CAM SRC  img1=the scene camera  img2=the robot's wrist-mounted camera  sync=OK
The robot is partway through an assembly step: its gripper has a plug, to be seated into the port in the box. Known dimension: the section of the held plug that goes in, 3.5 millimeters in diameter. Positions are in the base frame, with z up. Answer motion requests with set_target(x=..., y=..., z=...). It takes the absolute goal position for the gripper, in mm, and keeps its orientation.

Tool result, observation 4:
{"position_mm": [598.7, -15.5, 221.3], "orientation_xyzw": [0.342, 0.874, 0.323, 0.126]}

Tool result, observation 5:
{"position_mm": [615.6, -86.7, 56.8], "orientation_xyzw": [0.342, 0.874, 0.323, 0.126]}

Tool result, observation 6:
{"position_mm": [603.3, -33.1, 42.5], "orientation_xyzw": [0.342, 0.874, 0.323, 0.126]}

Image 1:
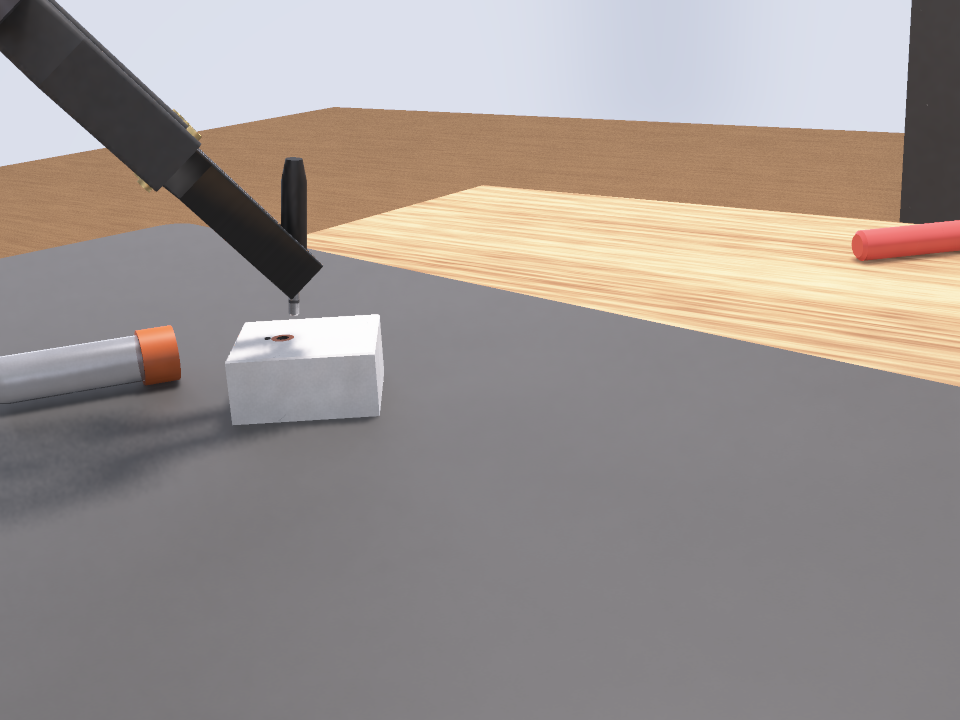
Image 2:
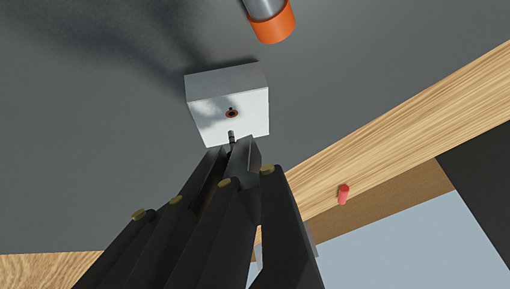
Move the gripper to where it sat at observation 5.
set_target(x=615.6, y=-86.7, z=56.8)
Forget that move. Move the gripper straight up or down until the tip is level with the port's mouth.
set_target(x=603.3, y=-33.1, z=34.2)
